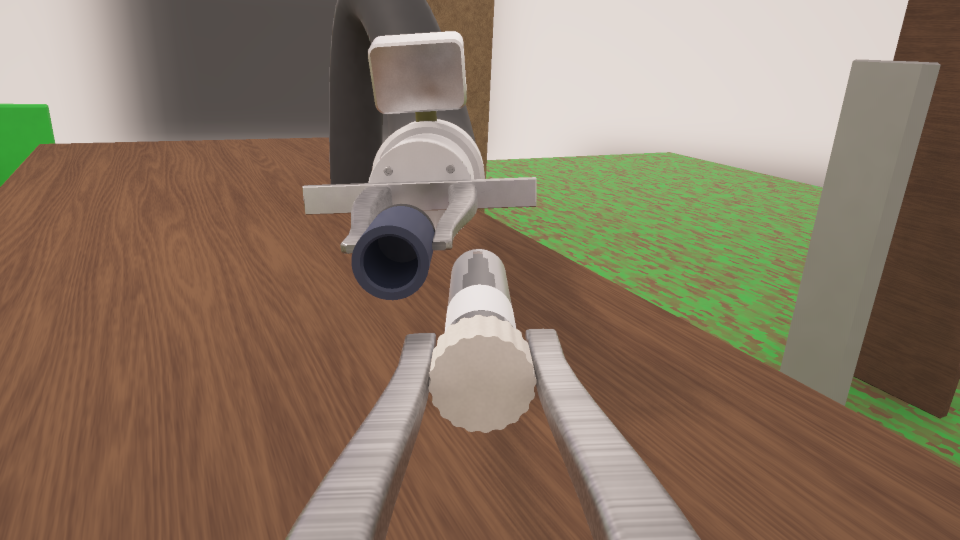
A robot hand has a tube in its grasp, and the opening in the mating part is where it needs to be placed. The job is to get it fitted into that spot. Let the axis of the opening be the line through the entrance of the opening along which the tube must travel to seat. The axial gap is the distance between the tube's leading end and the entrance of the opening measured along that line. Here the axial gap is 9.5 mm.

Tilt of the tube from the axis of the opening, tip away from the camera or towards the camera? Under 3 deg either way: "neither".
neither

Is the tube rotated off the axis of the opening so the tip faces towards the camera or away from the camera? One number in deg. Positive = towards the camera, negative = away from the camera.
0.0

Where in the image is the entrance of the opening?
(390, 263)

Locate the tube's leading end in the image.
(478, 274)

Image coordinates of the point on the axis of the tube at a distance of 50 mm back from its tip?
(480, 331)

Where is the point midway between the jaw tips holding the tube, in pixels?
(480, 336)

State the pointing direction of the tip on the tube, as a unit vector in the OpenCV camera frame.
[-0.01, -0.28, 0.96]

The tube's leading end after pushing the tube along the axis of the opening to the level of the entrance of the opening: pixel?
(478, 266)

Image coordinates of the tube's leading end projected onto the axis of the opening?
(386, 271)
